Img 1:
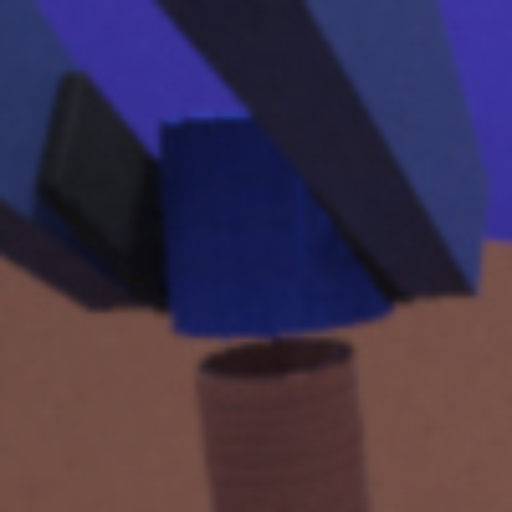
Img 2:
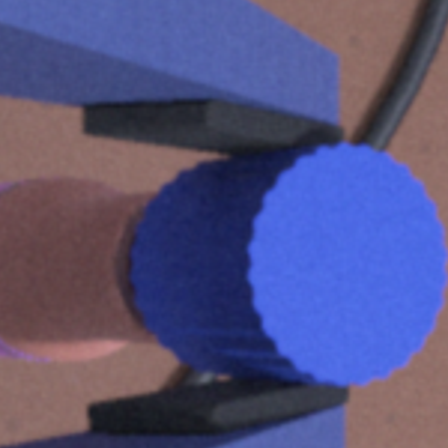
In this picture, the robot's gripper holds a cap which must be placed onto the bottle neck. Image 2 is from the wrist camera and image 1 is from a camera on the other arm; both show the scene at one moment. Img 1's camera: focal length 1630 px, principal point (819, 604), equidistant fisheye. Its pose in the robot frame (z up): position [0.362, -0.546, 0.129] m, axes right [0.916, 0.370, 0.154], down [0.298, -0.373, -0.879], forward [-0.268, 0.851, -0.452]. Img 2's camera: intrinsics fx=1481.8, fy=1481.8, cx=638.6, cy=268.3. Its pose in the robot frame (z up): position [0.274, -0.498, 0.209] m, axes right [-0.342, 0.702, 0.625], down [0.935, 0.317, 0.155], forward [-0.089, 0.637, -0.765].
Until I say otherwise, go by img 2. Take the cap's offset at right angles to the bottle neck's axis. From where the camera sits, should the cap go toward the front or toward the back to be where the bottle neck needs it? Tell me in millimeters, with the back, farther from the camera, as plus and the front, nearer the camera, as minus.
-2.9 mm
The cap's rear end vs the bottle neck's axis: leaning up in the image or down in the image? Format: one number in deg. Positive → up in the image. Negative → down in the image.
0.0
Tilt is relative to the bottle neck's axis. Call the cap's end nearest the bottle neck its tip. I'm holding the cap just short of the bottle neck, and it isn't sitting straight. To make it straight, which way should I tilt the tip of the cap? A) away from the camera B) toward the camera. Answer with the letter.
A
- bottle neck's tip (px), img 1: (274, 356)
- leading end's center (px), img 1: (282, 319)
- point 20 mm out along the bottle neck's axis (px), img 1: (253, 128)
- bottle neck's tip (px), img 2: (189, 267)
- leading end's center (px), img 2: (232, 266)
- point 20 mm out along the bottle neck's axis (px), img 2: (300, 265)
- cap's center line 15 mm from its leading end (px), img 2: (329, 265)
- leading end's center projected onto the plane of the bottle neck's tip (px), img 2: (218, 266)
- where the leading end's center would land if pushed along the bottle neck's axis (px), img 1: (285, 348)
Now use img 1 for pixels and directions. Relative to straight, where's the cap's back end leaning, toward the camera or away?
It's leaning away from the camera.
